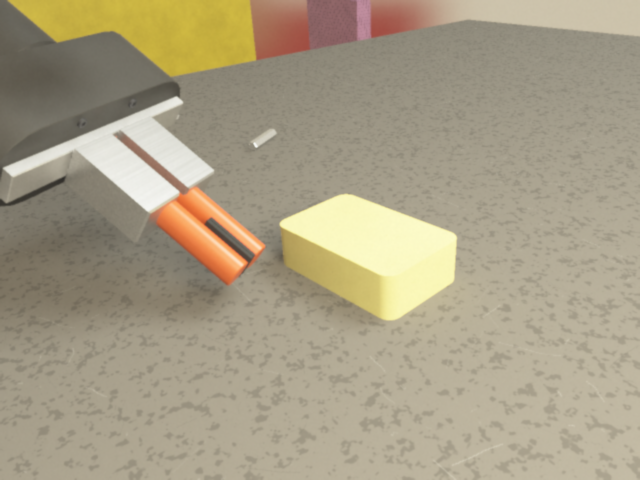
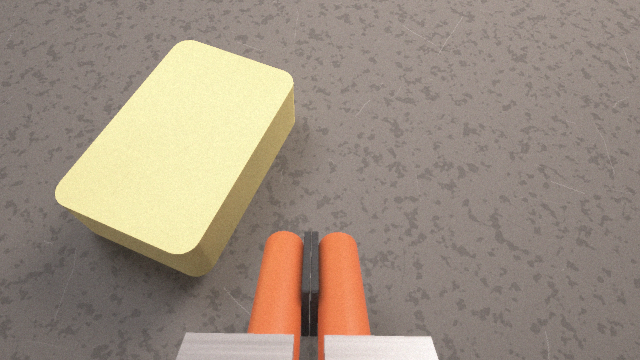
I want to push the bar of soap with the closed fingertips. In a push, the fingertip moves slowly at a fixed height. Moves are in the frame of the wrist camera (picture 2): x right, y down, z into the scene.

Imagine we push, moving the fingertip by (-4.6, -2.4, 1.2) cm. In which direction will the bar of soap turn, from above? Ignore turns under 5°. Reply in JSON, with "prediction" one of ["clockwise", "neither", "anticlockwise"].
{"prediction": "clockwise"}

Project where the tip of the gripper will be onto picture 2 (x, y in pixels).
(182, 177)

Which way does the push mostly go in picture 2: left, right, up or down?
left

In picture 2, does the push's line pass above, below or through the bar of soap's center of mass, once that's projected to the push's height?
Below it

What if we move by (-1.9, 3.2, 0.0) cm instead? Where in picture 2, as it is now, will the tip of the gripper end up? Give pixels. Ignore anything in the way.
(252, 348)

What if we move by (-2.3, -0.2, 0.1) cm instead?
(242, 244)

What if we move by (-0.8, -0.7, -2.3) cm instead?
(280, 239)

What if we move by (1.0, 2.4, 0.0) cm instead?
(343, 324)

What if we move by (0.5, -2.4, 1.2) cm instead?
(326, 179)
